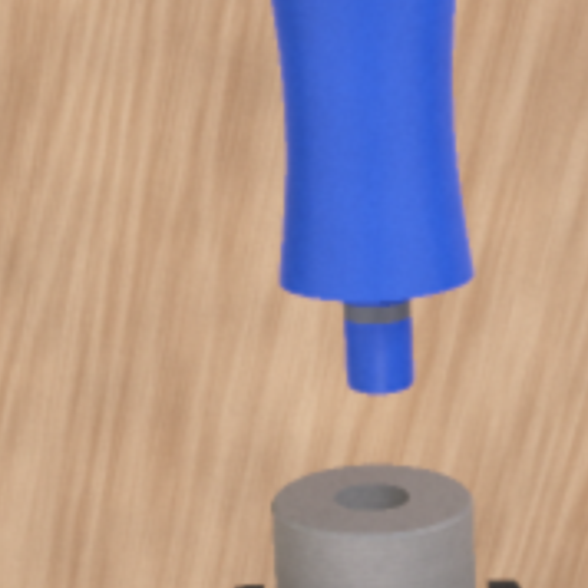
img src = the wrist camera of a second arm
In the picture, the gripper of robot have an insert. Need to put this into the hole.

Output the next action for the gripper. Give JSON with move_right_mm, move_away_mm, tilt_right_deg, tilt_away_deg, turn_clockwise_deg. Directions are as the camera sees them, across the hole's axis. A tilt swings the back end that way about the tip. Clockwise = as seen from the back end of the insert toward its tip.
{"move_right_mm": -1.2, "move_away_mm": -0.6, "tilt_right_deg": 1, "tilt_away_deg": 2, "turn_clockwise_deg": 0}
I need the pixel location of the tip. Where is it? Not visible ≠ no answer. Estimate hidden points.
[380, 384]
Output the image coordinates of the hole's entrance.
[371, 497]
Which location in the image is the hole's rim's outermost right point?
[409, 496]
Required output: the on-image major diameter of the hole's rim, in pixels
76 px
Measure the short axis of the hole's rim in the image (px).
27 px
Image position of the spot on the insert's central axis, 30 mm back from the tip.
[365, 47]
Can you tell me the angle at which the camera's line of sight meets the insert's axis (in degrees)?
72 deg
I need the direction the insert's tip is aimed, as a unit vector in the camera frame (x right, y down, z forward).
[0.06, 0.97, 0.25]
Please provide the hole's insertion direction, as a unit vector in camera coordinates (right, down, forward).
[0.05, 0.97, 0.22]
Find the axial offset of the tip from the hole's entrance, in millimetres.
11 mm
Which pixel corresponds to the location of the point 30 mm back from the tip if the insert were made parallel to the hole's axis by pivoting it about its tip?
[369, 46]
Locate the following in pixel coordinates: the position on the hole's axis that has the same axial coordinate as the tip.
[367, 386]
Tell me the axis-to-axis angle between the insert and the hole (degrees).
2 deg
